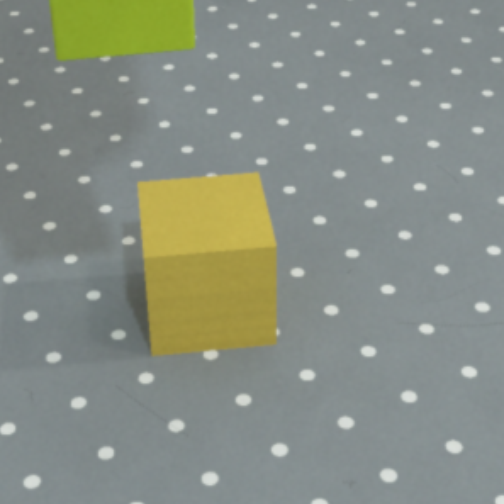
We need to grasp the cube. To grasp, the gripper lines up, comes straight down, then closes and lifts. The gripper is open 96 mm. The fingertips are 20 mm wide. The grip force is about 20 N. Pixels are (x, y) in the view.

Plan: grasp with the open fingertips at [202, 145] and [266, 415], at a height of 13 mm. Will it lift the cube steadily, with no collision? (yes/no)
yes
